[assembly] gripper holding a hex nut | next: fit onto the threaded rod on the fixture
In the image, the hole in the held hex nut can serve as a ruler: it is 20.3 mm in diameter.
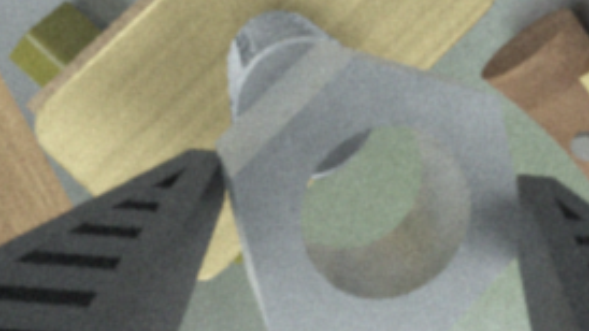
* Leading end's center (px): (349, 173)
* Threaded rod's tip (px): (305, 109)
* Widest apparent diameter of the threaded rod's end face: 137 px
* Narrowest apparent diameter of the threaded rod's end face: 132 px
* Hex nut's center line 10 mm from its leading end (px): (370, 195)
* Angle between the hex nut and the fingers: 21°
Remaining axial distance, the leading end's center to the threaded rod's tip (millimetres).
Unclear from nearly end-on: probably 0 to 10 mm. A side view would settle it.
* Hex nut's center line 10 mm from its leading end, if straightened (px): (361, 194)
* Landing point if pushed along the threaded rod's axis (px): (347, 169)
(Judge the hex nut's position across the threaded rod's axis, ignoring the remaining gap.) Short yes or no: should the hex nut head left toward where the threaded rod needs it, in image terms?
Yes
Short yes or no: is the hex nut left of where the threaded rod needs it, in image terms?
No
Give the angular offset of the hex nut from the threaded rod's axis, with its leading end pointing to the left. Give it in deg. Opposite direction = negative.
6
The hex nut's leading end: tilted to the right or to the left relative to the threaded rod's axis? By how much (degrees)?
Left, 6°
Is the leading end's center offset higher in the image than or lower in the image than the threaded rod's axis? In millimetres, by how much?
Lower, 8 mm
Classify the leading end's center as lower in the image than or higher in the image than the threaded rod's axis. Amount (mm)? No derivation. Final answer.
Lower, 8 mm
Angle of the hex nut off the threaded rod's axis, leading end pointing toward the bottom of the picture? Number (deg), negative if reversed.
-1
